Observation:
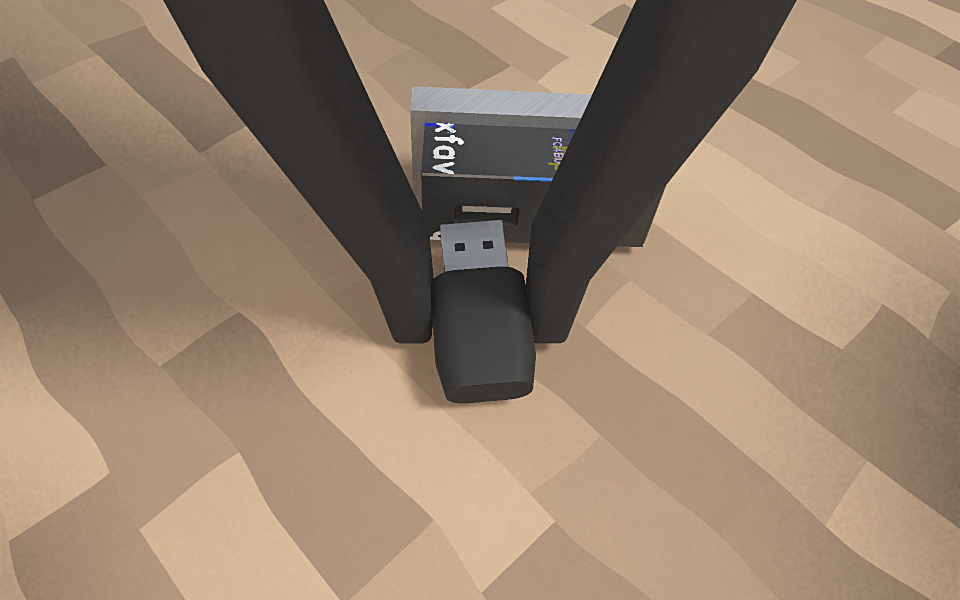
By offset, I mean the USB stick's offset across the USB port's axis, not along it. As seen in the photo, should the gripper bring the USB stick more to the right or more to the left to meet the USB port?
It should bring it more to the right.
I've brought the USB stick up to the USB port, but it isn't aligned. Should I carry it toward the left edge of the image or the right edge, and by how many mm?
The right edge, 3.0 mm
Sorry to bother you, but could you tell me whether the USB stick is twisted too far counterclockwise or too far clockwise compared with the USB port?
Counterclockwise
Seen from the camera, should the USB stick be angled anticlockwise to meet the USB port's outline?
No
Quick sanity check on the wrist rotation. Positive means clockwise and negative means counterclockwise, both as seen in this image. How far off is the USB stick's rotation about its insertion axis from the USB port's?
-3.1°
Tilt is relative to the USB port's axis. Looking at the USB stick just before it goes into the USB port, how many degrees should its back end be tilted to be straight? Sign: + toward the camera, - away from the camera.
+6.8°
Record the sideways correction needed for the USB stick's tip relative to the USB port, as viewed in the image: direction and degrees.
Right, 5.5°
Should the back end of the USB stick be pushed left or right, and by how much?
Left, 5.5°
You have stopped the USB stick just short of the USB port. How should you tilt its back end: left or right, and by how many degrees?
Left, 5.5°
